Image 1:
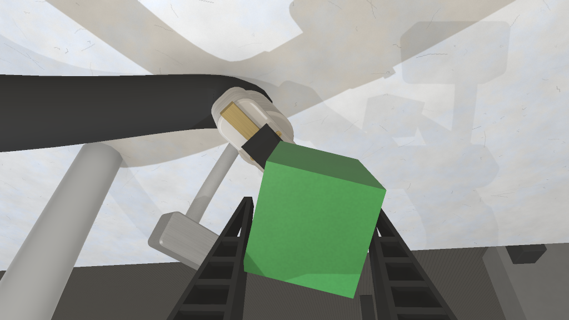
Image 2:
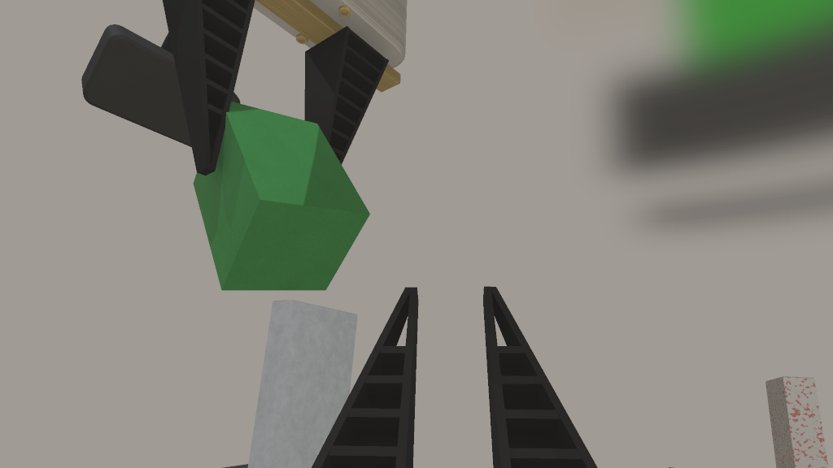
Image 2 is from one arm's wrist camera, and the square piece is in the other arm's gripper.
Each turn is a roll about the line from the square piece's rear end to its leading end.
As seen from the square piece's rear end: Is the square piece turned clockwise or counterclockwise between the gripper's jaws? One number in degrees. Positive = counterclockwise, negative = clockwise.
-15
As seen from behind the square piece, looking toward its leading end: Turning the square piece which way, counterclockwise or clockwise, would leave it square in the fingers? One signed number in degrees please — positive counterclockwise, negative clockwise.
15
